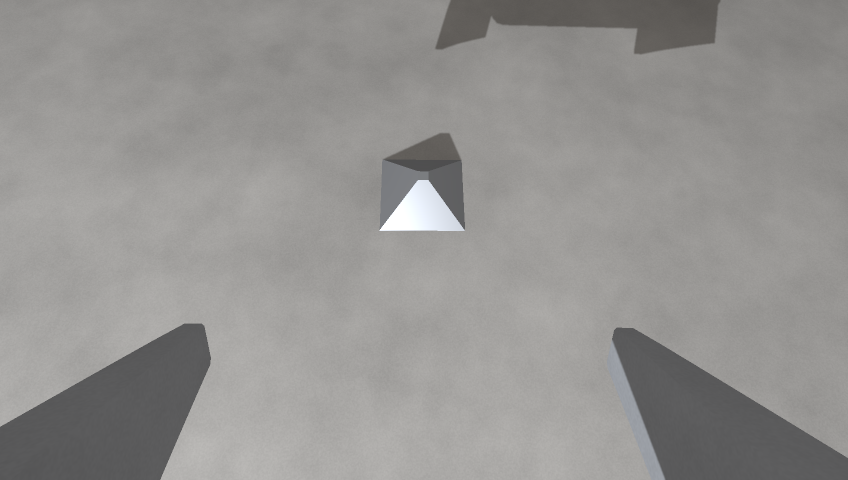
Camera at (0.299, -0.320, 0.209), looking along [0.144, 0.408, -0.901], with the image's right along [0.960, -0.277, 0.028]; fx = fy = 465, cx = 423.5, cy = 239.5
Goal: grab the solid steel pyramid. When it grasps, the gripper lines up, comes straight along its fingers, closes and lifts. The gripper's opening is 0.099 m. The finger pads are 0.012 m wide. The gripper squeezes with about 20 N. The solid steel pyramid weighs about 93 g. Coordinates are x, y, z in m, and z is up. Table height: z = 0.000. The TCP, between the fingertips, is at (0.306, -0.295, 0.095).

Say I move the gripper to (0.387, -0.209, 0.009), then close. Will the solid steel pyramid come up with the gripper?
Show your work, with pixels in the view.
Open fingertips: (422, 175) and (614, 179)
Their height above the table: 0.009 m
Way in: a finger hits the solid steel pyramid at (416, 191).
Answer: No
